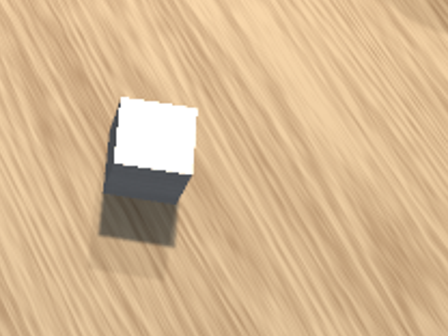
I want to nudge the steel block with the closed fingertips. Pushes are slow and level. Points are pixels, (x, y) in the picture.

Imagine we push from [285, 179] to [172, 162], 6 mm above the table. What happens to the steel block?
It slides along with almost no turn.
